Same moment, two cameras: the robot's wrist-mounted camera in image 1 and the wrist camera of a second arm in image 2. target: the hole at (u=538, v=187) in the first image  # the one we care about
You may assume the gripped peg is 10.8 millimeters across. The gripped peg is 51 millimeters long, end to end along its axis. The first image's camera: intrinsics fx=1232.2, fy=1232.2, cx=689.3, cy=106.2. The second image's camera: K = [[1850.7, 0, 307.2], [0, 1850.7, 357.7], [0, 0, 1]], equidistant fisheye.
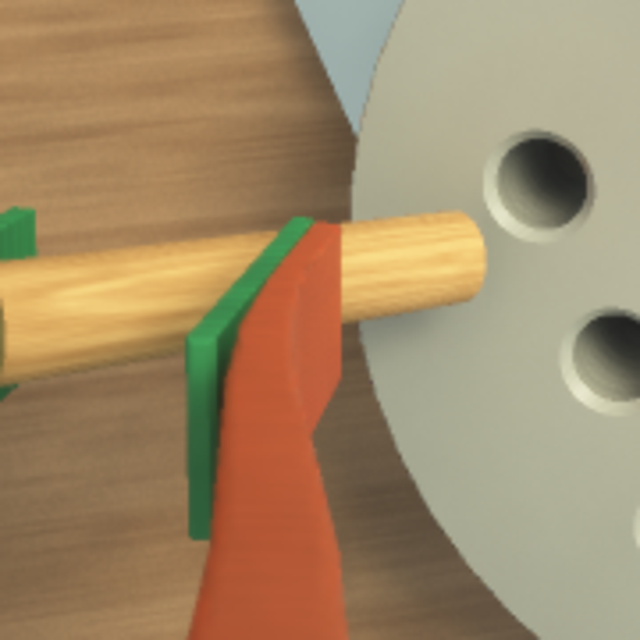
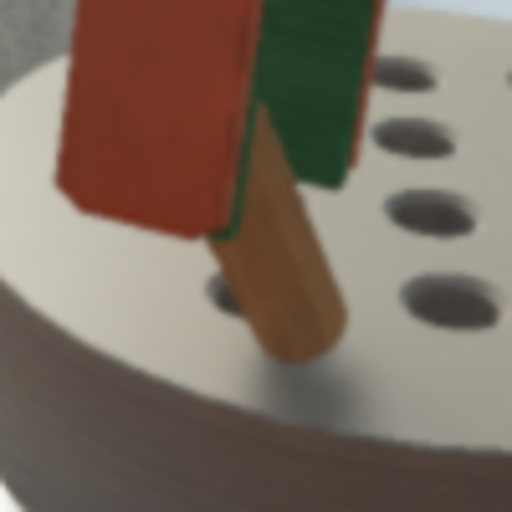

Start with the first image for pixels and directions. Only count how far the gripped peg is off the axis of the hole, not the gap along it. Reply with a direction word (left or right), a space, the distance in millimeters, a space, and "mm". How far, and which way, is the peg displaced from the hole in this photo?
left 9.2 mm
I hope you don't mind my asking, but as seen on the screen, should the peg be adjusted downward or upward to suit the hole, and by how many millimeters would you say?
Upward, 8.0 mm
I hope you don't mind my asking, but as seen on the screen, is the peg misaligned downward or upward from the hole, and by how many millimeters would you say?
Downward, 8.0 mm
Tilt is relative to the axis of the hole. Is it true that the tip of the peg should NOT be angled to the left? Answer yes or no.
no
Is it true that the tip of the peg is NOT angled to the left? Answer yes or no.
yes
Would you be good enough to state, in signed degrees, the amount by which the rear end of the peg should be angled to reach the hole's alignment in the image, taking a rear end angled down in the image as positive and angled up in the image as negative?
+6°
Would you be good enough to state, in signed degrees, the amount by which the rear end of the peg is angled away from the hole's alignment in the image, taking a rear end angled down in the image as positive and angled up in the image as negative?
-6°
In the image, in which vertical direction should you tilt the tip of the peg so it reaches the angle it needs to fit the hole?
Up
